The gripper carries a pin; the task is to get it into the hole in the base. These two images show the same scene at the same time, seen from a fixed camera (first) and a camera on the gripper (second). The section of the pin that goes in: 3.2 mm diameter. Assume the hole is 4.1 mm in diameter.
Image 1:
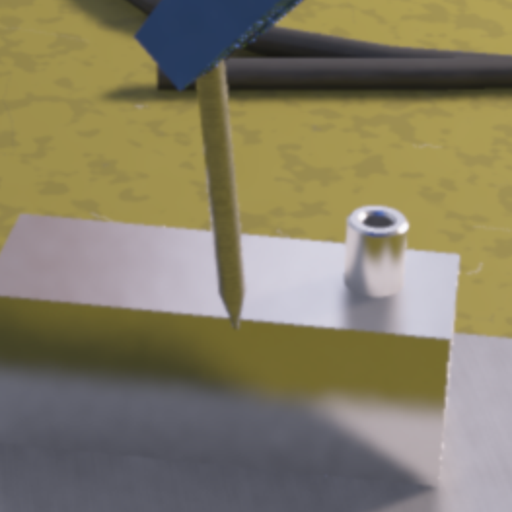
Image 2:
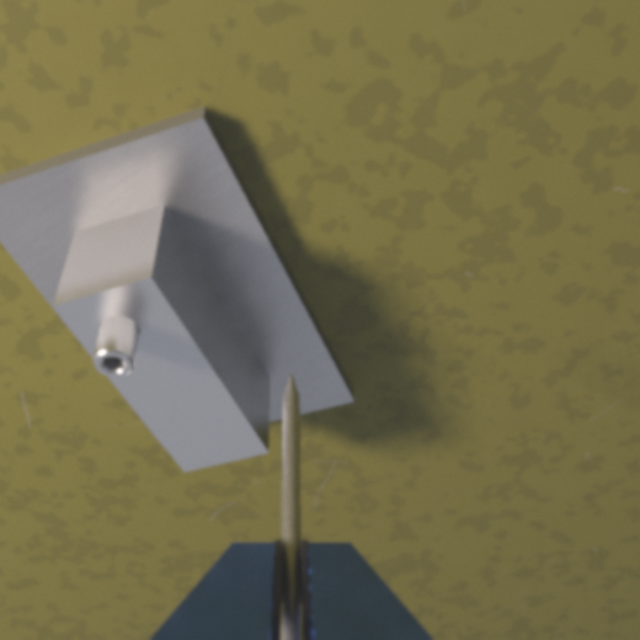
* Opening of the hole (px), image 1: (377, 219)
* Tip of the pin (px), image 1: (236, 328)
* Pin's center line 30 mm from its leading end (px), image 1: (211, 86)
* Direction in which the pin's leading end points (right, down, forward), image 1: [0.07, 0.94, 0.35]
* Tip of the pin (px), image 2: (291, 374)
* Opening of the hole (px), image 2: (112, 365)
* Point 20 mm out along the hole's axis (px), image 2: (94, 453)
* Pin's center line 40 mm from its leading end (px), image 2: (291, 588)
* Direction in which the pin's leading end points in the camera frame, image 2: [0.00, -0.74, 0.68]
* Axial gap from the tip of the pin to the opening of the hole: 1 mm
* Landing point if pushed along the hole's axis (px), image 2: (291, 370)
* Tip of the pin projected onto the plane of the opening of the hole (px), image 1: (235, 336)
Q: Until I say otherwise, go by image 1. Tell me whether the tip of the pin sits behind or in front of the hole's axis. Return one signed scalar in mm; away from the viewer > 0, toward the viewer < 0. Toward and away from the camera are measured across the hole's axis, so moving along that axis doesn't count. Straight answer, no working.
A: -30
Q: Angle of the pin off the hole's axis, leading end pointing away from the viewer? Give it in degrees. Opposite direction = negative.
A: -3
